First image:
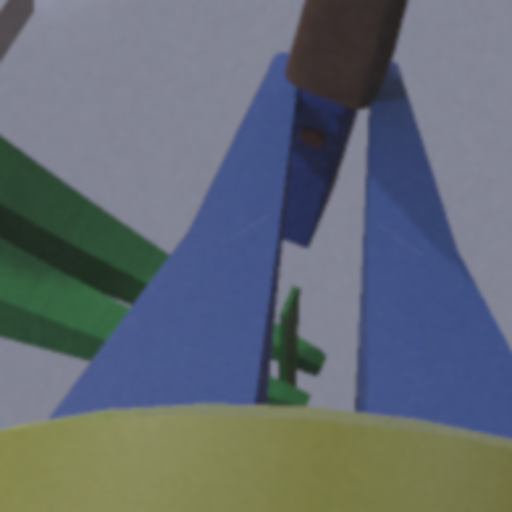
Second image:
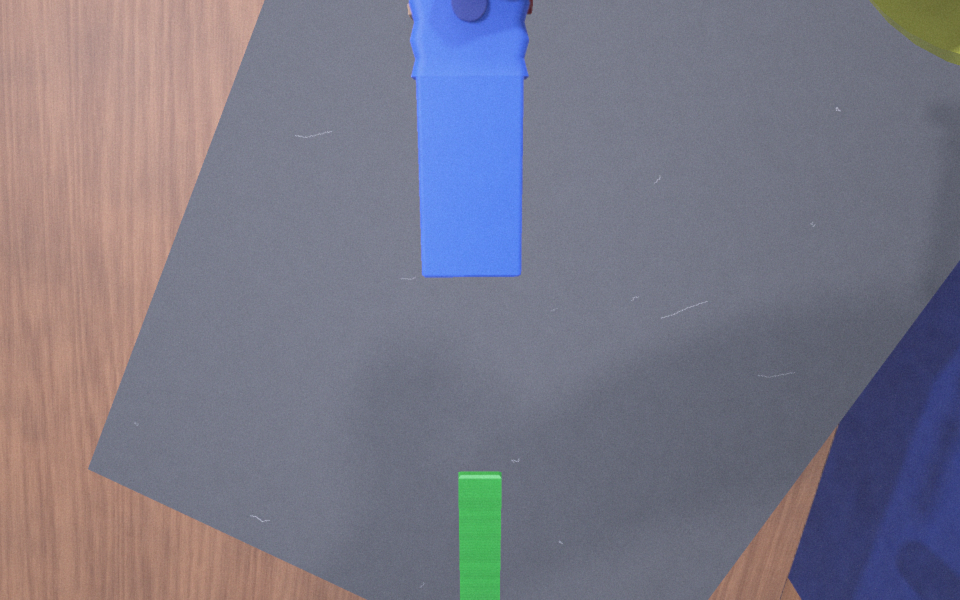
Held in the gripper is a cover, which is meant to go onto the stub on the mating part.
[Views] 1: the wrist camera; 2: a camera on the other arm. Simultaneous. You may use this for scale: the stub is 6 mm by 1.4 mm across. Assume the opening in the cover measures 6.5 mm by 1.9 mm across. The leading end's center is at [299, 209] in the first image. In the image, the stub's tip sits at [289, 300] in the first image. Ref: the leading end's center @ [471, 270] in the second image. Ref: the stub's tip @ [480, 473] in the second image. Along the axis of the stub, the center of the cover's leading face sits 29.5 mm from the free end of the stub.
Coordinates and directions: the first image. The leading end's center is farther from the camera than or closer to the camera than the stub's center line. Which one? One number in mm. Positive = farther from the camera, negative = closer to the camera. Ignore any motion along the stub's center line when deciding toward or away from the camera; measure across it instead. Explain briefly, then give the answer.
The first image: leading end at [299, 209], stub at [289, 300]
The second image: leading end at [471, 270], stub at [480, 473]
Let g be the gap along the axis, d the offset away from the first image's camera, and s the offset to the right in the first image
s ≈ 1.0 mm
In the first image it looks 13.4 mm out along the axis: 0.43 g + 0.9 d - 0.01 s = 13.4
In the second image it looks 23.8 mm out along the axis: 0.79 g - 0.2 d + 0.58 s = 23.8
Solving: g = 29.6 mm, d = 0.8 mm
=> 0.8

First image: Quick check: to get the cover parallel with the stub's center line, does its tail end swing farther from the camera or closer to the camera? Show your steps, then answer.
Leading end at [299, 209]
30 mm back along its center line: [329, 99]
If it were straight, that would be at [303, 90]
The difference has a component of 6.5 px closer to the camera
At about 6.46 px/mm, that's 6.5 / 6.46 = 1.0 mm
Its tail end leans asin(1.0 / 30) = 2° that way, so its leading end points farther from the camera
=> Farther

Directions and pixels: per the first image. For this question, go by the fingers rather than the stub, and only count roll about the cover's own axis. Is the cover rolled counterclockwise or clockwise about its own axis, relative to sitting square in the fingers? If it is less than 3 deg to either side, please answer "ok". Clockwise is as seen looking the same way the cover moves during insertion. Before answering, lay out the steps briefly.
Across its leading end, its midline runs from [276, 200] to [321, 217]
Square in the fingers, that would run from [275, 206] to [323, 212]
So it's rolled about 16° clockwise
=> Clockwise

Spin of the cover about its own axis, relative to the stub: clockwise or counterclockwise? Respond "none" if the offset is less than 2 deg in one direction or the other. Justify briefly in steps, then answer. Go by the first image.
Across its leading end, its midline runs from [276, 200] to [321, 217]
Matched to the stub, that would run from [277, 200] to [321, 218]
So it's rolled about 1° counterclockwise
=> none

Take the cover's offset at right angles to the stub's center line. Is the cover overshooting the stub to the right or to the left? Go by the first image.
right

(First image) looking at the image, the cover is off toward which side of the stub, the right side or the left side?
the right side
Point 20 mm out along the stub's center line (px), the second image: [480, 343]
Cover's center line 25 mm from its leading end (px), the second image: [469, 51]
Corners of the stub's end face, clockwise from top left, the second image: [458, 470], [501, 470], [501, 476], [458, 476]
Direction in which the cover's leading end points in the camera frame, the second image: [0.01, 0.96, 0.27]
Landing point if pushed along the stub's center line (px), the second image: [472, 470]
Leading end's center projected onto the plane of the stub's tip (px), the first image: [296, 296]
